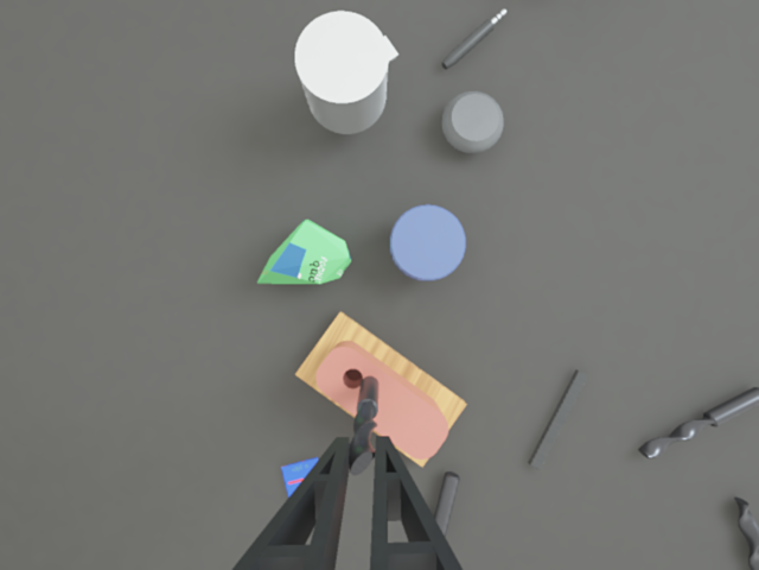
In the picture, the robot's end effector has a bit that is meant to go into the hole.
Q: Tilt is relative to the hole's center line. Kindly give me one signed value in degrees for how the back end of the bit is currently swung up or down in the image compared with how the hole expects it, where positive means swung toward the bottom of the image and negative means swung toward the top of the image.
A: +5°

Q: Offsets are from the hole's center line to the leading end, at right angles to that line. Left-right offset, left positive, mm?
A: -9.3 mm

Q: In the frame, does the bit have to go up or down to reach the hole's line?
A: It has to go up in the frame.

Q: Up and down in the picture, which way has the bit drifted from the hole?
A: Down

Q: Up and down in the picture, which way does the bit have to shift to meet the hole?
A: Up
